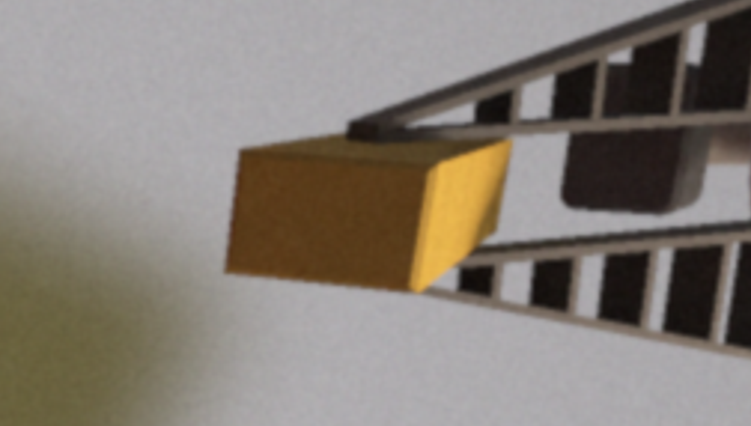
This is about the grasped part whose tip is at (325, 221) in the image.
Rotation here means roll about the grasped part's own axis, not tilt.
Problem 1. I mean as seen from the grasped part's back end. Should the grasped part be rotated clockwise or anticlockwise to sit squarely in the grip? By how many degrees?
4° clockwise
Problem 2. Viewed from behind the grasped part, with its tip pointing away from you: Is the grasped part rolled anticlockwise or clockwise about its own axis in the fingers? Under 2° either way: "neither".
anticlockwise
